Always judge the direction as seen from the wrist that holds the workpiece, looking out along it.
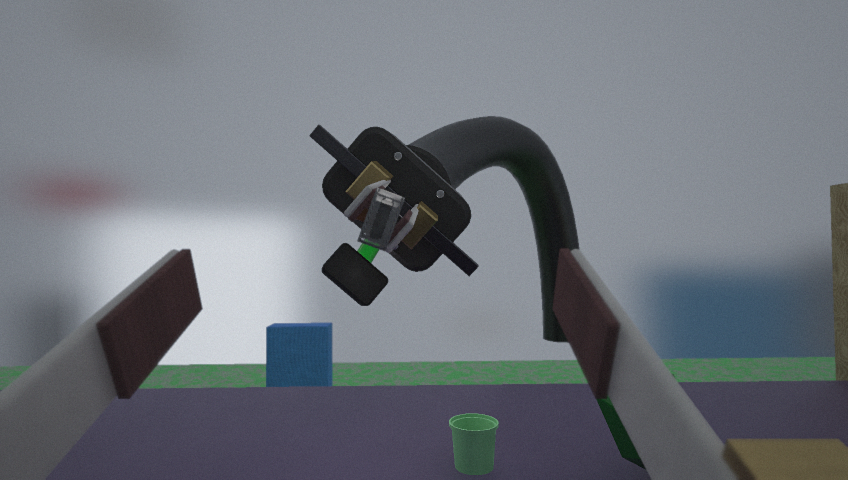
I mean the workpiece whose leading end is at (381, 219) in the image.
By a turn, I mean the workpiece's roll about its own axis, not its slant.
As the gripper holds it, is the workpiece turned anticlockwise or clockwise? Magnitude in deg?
Clockwise, 20.8°
